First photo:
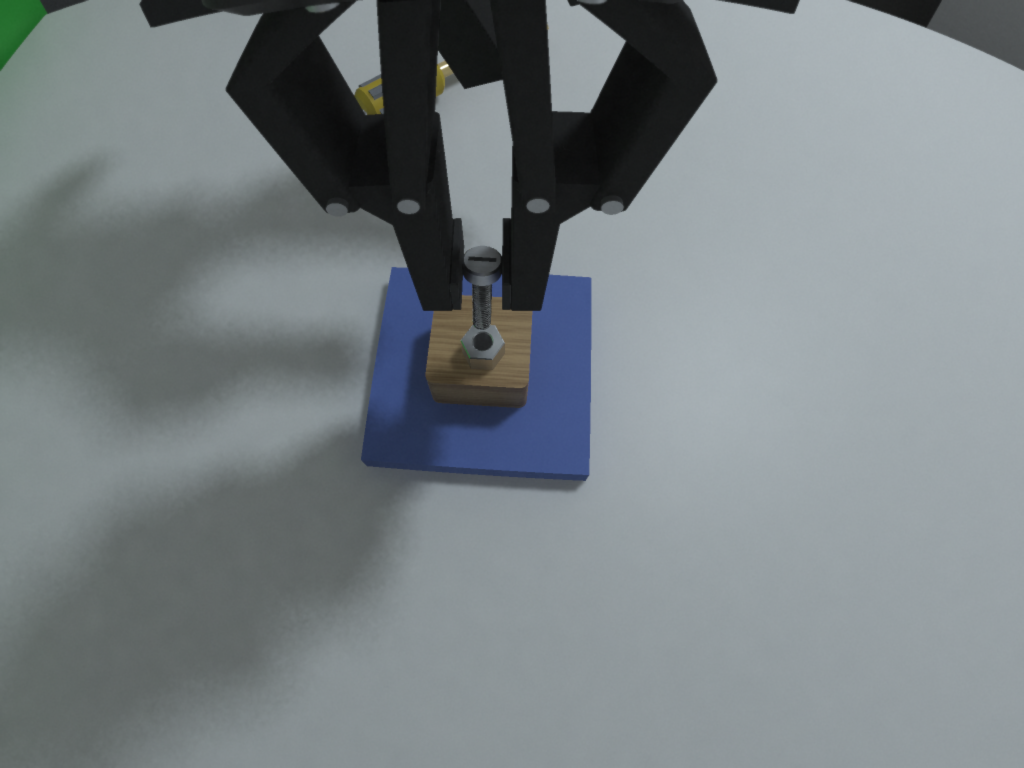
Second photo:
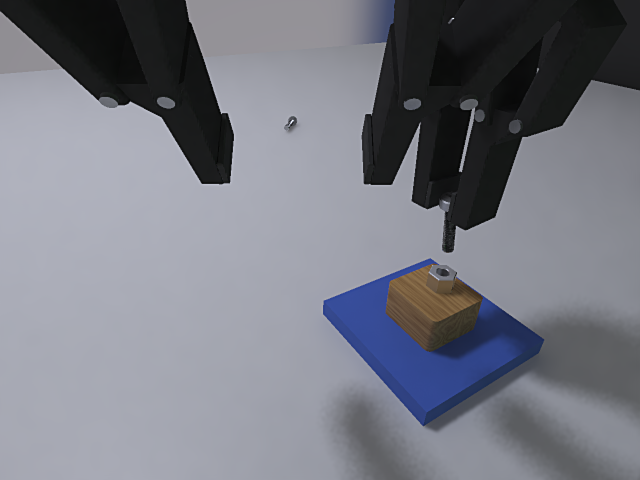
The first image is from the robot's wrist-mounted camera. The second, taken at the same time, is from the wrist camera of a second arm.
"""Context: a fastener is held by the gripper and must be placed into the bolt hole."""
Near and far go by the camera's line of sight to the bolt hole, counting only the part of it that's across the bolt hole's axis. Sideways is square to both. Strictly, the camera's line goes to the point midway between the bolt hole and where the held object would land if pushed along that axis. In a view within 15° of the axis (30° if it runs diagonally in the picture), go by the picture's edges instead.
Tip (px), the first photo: (481, 322)
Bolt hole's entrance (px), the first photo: (482, 341)
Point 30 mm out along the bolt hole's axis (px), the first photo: (479, 297)
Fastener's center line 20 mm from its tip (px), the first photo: (482, 283)
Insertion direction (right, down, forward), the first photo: [-0.01, 0.37, 0.93]
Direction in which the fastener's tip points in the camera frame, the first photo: [-0.05, 0.48, 0.87]
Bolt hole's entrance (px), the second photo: (443, 272)
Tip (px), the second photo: (447, 249)
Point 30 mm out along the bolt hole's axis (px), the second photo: (453, 223)
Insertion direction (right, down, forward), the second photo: [-0.02, 0.84, 0.55]
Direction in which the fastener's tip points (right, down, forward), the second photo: [0.11, 0.81, 0.58]
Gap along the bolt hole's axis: 14 mm
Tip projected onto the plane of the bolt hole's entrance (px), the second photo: (442, 271)
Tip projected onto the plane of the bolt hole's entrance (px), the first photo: (483, 341)

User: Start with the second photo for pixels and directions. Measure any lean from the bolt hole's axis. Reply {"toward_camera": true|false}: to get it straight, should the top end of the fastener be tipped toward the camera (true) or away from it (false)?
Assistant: {"toward_camera": false}

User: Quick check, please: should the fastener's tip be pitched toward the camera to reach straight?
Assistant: Yes

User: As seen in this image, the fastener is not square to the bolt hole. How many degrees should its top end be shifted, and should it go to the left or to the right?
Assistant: 6 degrees, to the right

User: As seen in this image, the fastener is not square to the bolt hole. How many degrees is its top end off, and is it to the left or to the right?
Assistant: 6 degrees, to the left
